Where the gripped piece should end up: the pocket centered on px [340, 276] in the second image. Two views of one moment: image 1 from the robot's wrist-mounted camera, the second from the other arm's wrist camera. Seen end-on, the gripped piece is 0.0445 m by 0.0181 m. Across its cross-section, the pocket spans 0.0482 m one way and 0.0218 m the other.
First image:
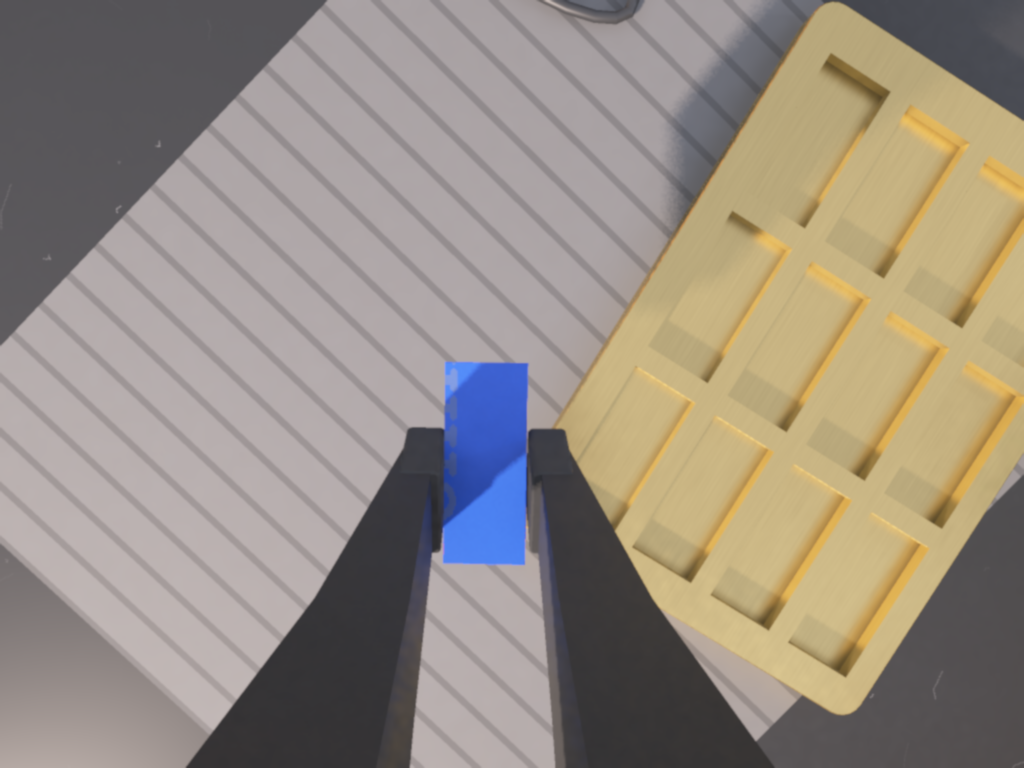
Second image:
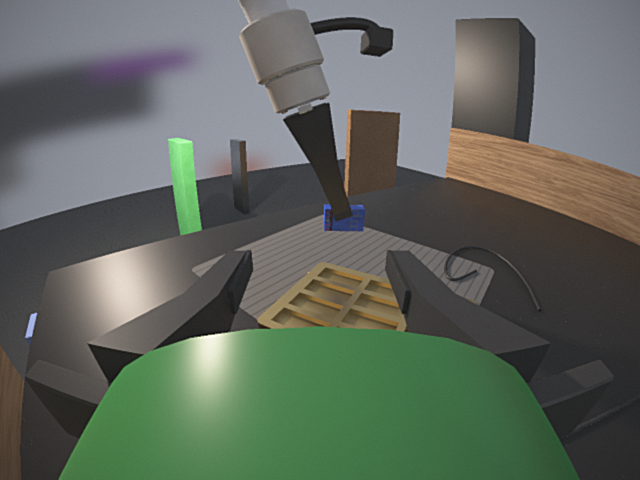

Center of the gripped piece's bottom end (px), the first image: x=491, y=450
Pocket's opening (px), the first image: x=623, y=451
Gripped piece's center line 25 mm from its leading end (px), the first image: x=485, y=463
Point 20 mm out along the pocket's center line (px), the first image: x=635, y=460
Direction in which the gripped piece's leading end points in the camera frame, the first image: [0.03, -0.03, 1.00]
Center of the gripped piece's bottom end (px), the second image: x=343, y=228
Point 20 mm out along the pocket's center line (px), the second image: x=341, y=261
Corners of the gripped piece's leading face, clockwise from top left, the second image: x=323, y=225, x=360, y=226, x=363, y=231, x=324, y=231
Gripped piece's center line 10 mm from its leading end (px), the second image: x=343, y=220
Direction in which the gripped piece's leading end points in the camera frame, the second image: [-0.03, 0.93, 0.38]
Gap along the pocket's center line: 40.4 mm
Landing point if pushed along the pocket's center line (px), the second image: x=341, y=259
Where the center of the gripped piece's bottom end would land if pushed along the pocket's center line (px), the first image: x=492, y=432
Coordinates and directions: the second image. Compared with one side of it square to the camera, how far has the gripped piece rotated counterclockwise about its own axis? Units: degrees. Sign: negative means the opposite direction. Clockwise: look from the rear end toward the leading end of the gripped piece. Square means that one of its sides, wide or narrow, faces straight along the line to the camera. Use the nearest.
+9
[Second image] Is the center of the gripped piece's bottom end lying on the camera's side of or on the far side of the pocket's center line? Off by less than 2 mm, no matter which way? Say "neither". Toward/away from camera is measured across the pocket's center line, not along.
Far side
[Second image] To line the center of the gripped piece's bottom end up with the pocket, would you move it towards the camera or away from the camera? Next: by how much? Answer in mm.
Towards, 40.7 mm
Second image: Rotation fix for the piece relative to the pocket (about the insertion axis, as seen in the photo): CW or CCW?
CW
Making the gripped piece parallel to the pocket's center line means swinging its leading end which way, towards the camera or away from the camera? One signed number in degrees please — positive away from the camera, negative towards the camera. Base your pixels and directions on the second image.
+2
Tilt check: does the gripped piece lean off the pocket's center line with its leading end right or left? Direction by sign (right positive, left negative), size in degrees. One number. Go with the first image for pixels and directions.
+2
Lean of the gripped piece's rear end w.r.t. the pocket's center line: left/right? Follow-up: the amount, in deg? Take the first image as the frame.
Left, 2°
